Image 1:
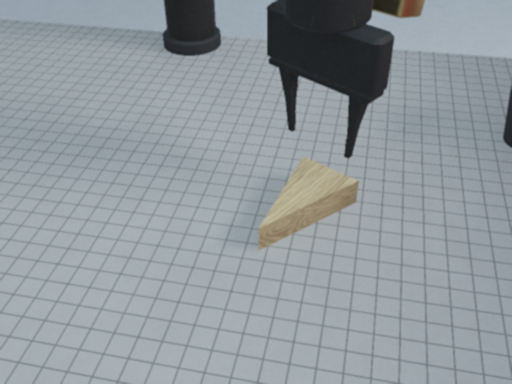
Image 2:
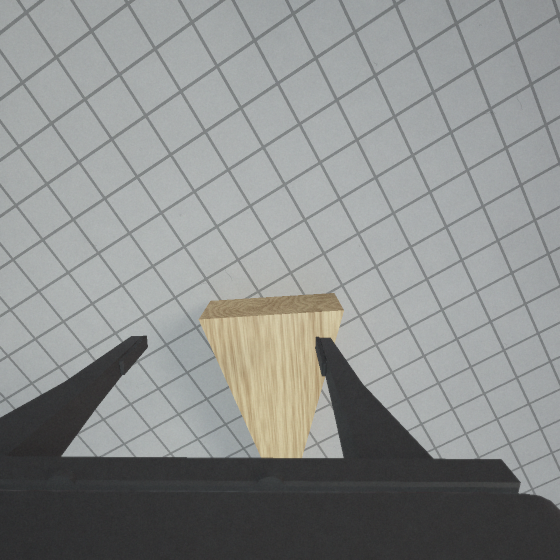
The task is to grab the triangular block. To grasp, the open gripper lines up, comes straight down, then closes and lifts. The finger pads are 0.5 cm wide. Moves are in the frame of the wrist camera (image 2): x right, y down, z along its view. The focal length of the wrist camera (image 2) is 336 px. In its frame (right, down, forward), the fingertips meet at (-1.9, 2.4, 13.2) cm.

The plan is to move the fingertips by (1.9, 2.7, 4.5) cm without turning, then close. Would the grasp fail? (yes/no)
no

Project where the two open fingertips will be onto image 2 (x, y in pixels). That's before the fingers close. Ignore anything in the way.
(217, 377) and (342, 378)

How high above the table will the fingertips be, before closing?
1.6 cm

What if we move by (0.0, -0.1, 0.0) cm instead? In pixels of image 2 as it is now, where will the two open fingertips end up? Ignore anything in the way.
(147, 337) and (315, 338)

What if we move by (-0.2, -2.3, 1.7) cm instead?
(159, 283) and (307, 284)
